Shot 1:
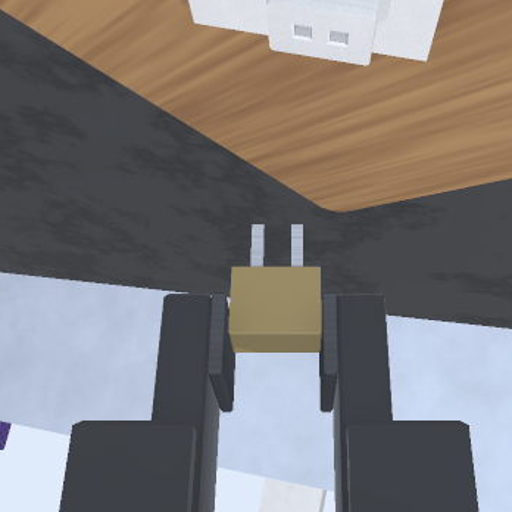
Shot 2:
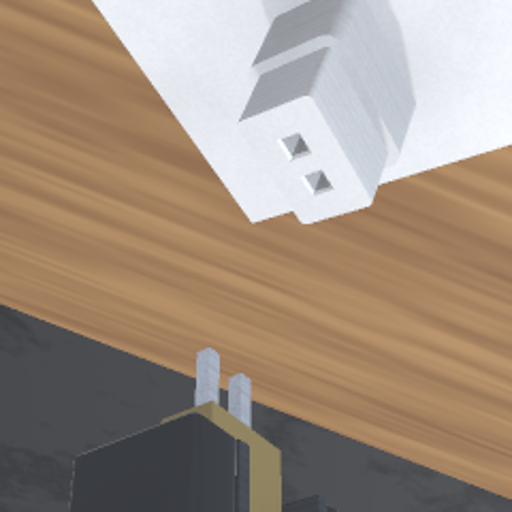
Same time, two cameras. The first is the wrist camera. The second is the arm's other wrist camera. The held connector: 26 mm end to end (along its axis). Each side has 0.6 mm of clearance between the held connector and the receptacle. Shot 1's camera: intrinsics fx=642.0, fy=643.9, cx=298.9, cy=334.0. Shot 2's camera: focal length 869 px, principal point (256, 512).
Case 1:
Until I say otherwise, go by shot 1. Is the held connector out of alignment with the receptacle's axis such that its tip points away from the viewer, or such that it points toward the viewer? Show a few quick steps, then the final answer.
If it were straight, the held connector would be seen about 69° from end-on
It's seen about 55° from end-on
Its back end leans 69 - 55 = 14° toward the viewer, so its tip points away from the viewer
=> Away
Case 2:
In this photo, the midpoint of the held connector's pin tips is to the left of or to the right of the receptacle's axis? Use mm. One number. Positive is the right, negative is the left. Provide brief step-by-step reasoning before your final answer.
Tip at (277, 227), receptacle at (319, 35)
Gap along the axis ≈ 45.4 mm
Pushed straight in, it lands at (319, 36)
Its miss has a component of 0.0 px to the left
Scale that way ≈ 4.56 px/mm
Offset = 0.0 / 4.56 = 0.0 mm
=> 0.0
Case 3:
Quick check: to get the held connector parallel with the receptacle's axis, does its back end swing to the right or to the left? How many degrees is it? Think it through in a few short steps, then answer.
Tip at (277, 227)
20 mm back along its center line: (276, 314)
If it were straight, that would be at (257, 320)
The difference has a component of 16.8 px to the right
At about 5.11 px/mm, that's 16.8 / 5.11 = 3.3 mm
Its back end leans asin(3.3 / 20) = 9° that way, so its tip points to the left
=> 9 degrees left
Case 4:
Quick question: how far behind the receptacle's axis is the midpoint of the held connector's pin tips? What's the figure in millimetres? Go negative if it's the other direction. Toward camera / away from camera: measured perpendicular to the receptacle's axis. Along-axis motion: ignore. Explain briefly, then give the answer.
Shot 1: tip at (277, 227), receptacle at (319, 35)
Shot 2: tip at (224, 366), receptacle at (305, 165)
Let g be the gap along the axis, d the offset away from shot 1's camera, and s the offset to the right in shot 1
s ≈ 0.0 mm
In shot 1 it looks 36.6 mm out along the axis: 0.8 g + 0.59 d = 36.6
In shot 2 it looks -0.2 mm across the axis (right is positive): -0.75 d + 0.66 s = -0.2
Solving: g = 45.6 mm, d = 0.3 mm
=> +0.3
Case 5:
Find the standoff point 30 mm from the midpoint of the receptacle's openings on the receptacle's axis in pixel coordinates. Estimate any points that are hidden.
(292, 159)
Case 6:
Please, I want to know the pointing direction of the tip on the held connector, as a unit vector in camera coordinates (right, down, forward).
[0.00, -0.91, 0.43]
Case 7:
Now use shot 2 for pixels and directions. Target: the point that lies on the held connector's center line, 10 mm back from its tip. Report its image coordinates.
(223, 423)
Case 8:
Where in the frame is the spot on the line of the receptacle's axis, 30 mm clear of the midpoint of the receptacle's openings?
(255, 291)
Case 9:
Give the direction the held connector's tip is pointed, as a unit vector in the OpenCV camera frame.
[0.00, -0.91, 0.43]
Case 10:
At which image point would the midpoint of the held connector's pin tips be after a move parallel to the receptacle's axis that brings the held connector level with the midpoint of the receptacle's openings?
(304, 165)
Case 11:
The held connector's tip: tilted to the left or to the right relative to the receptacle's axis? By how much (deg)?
17 degrees left
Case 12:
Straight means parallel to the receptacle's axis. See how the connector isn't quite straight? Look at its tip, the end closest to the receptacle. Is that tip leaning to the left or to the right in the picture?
Left
